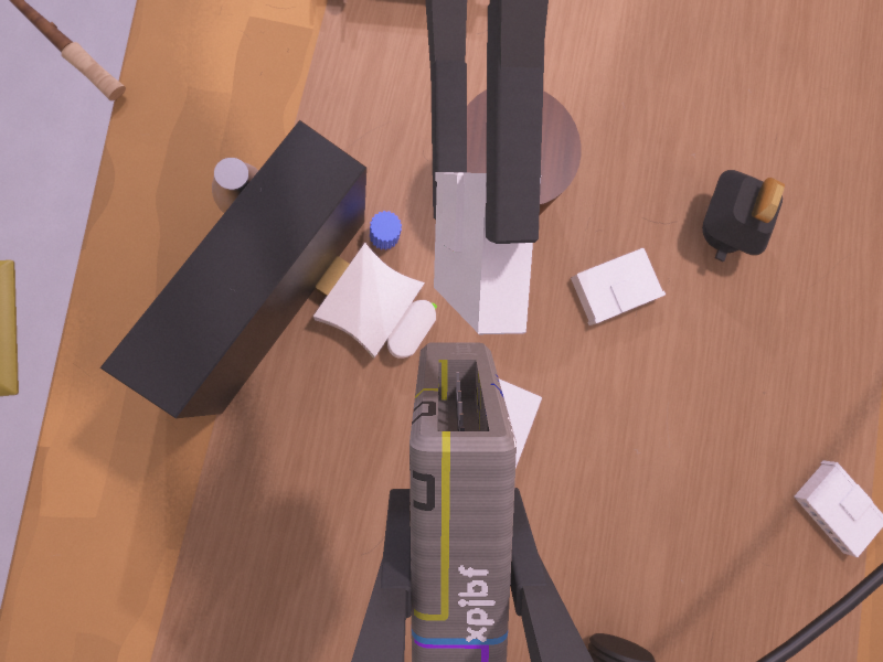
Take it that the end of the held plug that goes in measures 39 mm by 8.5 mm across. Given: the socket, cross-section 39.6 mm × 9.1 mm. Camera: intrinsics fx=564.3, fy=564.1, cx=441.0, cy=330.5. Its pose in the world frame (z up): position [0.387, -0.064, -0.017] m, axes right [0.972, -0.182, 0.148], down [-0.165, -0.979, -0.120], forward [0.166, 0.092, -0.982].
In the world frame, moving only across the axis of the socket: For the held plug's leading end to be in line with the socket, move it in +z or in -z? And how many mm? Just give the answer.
+z, 0.9 mm
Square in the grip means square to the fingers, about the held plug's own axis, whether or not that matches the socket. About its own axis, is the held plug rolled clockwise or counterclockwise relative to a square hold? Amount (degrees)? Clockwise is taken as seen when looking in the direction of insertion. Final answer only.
Counterclockwise, 0.7°
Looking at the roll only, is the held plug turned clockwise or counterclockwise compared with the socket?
Counterclockwise
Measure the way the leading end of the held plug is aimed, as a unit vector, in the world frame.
[-0.15, -0.91, -0.39]
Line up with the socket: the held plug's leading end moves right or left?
Left
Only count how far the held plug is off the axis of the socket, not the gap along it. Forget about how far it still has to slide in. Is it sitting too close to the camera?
No
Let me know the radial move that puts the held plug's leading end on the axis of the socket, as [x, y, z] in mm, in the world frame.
[-2.6, 0.0, 0.9]
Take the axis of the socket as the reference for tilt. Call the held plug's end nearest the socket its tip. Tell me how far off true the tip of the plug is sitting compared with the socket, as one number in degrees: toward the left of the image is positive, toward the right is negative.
1.6°
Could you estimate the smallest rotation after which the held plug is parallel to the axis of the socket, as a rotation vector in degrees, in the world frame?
[0, -1, 1]
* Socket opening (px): (460, 389)
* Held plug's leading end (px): (472, 307)
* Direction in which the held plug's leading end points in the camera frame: [-0.03, 0.96, 0.27]
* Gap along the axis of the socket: 17.2 mm
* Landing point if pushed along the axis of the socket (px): (471, 387)
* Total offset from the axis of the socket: 2.7 mm
